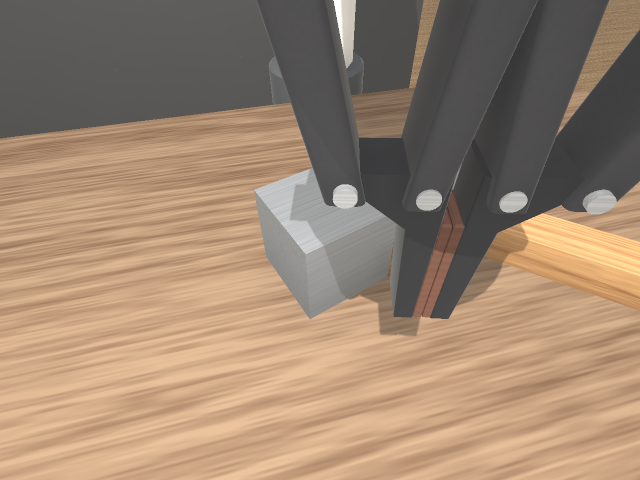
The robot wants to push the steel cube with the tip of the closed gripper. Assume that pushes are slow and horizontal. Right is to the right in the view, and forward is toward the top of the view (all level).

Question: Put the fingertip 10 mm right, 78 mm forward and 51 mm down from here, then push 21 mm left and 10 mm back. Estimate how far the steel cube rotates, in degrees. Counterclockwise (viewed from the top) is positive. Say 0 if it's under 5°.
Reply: 0
